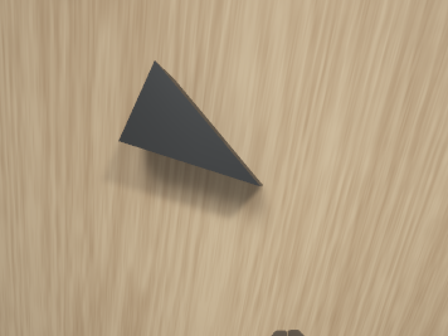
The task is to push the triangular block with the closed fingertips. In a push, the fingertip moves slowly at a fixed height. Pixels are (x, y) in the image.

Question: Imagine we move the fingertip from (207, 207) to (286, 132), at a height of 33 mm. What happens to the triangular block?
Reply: It slides, and turns counterclockwise by about 35° (seen from above).
